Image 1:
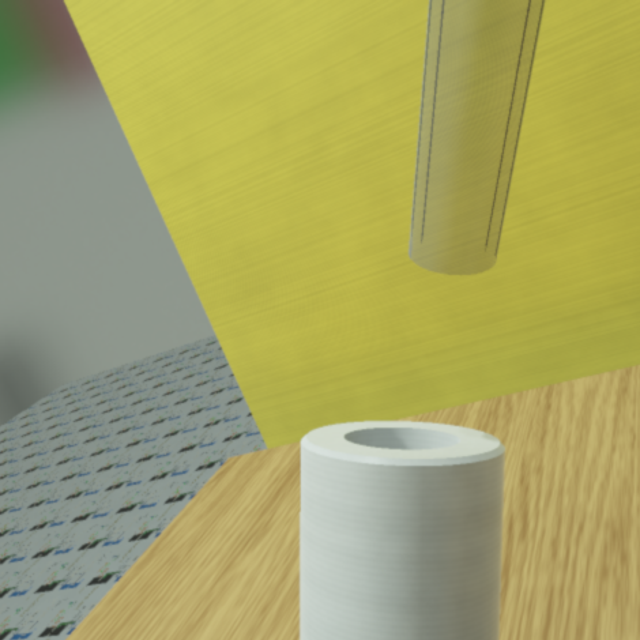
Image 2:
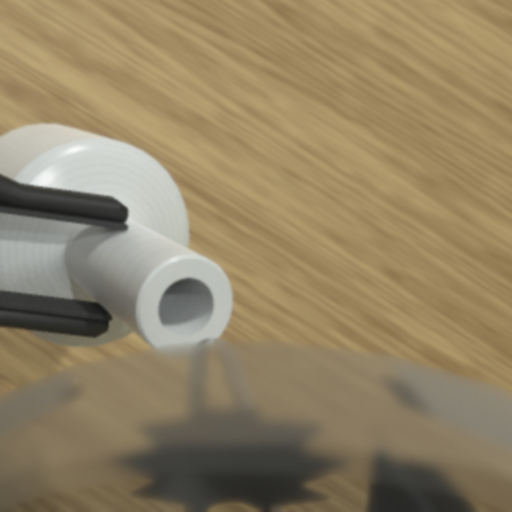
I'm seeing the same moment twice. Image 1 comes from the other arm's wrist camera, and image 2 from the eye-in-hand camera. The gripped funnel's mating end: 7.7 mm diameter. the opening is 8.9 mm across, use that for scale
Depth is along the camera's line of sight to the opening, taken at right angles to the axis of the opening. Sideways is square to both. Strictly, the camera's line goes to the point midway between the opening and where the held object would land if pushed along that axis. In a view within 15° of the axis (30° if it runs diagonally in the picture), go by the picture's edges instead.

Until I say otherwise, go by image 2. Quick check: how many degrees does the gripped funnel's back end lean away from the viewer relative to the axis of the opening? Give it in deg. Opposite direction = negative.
-25.2
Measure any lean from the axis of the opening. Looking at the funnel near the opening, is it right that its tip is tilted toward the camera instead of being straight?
No
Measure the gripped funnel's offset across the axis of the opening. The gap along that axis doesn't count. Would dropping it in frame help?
No
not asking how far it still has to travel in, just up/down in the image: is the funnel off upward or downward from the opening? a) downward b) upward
a
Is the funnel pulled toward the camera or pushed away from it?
pulled
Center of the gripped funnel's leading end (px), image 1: (452, 255)
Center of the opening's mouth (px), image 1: (401, 437)
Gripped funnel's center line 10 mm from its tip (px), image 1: (470, 115)
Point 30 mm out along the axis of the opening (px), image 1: (408, 33)
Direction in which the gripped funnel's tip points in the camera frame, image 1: [0.00, 0.83, 0.56]
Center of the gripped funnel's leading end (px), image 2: (214, 361)
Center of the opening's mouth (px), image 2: (186, 307)
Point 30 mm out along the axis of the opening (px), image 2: (316, 393)
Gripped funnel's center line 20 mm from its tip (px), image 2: (221, 420)
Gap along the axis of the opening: 13.8 mm
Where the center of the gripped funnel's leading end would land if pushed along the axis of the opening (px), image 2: (165, 325)
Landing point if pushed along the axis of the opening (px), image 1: (447, 444)
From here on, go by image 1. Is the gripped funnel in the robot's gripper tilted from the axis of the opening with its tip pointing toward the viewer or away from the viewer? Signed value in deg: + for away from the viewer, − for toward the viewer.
+27.3
